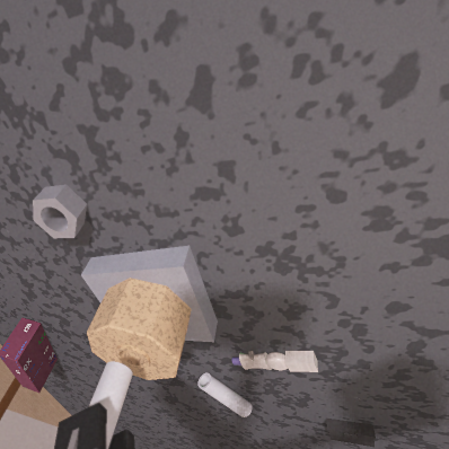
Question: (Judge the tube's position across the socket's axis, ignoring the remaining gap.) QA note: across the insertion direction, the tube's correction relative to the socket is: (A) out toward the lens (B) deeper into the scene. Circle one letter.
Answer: B

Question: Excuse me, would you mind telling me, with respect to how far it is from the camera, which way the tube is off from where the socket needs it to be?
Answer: Too near the camera

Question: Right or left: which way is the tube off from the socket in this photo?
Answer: It's off to the left.

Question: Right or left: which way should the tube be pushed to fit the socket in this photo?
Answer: It should be pushed to the right.

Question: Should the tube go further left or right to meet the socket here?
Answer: right

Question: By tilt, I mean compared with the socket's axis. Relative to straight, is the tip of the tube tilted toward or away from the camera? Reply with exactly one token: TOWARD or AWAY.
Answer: AWAY
